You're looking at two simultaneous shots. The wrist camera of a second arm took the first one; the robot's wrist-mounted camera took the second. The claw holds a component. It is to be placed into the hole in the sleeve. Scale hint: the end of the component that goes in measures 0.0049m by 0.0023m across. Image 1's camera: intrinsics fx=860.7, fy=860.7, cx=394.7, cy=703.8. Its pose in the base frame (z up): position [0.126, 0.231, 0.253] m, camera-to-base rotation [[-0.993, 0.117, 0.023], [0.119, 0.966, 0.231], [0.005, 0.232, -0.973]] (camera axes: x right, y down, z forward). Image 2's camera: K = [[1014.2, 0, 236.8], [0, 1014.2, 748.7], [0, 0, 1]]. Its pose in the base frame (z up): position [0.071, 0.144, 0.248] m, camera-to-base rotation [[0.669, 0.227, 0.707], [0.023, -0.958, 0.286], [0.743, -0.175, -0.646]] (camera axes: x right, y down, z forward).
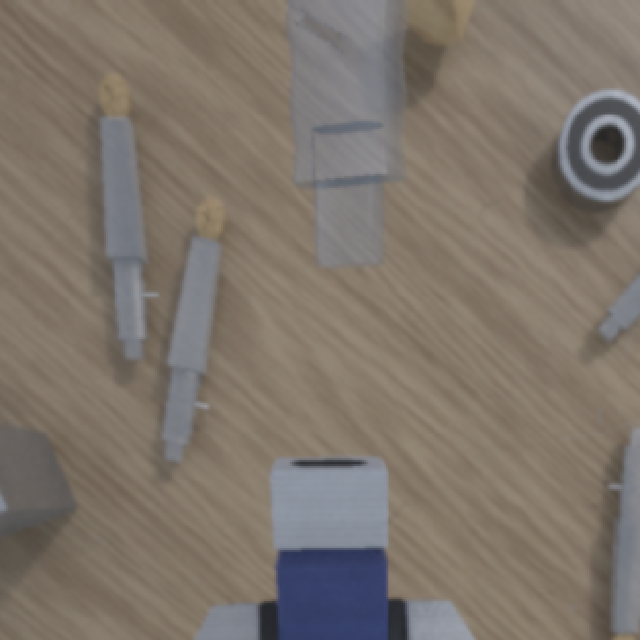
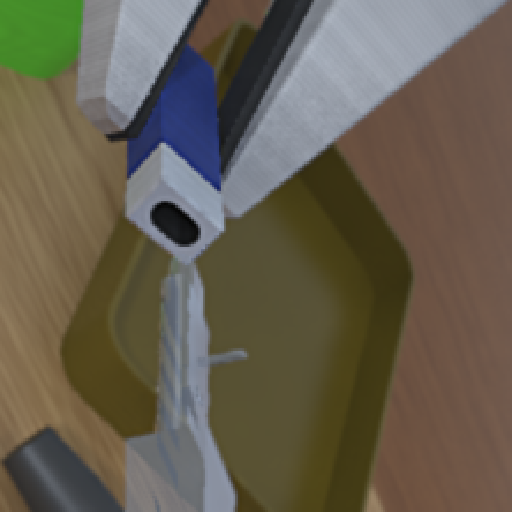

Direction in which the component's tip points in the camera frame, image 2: [-0.01, -0.89, 0.46]
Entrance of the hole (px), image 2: (175,224)
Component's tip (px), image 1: (350,265)
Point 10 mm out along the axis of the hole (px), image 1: (325,321)
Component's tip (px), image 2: (186,275)
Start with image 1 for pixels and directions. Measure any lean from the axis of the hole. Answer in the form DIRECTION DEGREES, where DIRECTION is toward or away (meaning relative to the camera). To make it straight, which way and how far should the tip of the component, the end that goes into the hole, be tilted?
away 3
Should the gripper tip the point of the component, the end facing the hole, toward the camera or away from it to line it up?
Away from it
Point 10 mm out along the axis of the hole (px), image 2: (176,285)
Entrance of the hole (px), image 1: (328,462)
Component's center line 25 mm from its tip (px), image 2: (182,475)
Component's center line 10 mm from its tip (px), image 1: (346,88)
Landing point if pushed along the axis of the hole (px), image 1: (353,470)
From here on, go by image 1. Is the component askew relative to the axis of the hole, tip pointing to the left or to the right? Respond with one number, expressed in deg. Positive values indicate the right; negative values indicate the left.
0
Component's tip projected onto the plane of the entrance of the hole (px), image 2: (184,190)
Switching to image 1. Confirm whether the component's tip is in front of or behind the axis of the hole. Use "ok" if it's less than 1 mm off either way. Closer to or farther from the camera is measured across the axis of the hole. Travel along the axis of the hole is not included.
In front
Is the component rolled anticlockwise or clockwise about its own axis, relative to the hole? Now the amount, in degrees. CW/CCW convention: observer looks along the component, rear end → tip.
Clockwise, 30°
